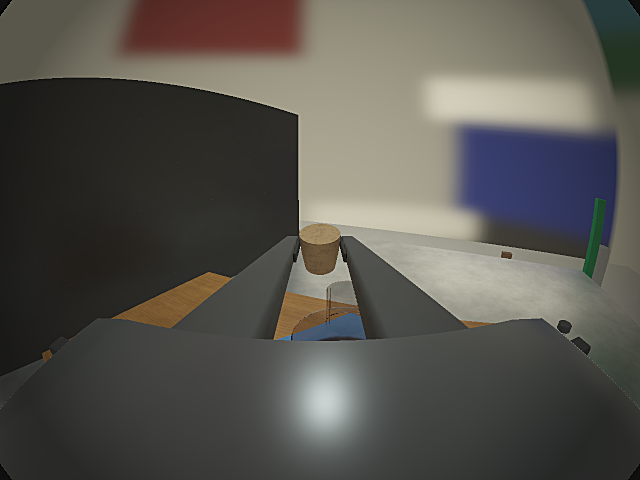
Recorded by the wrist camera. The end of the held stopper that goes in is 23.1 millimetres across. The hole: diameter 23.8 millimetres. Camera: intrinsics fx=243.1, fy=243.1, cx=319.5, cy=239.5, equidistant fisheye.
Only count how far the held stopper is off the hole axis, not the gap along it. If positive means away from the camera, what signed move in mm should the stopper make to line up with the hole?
-10 mm
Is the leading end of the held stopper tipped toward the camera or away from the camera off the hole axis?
Away
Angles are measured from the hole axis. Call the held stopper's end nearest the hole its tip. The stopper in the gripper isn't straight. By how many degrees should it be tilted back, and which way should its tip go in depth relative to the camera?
17°, tip toward the camera
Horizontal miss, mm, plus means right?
-19 mm
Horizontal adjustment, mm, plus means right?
19 mm
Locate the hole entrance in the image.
(348, 289)
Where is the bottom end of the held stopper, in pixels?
(320, 265)
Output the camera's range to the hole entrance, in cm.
15.3 cm
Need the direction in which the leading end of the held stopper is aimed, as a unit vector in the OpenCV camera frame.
[0.01, 0.85, 0.52]
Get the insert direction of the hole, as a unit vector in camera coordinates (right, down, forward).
[0.00, 0.97, 0.26]
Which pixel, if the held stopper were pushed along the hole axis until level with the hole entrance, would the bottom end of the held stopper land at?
(320, 282)
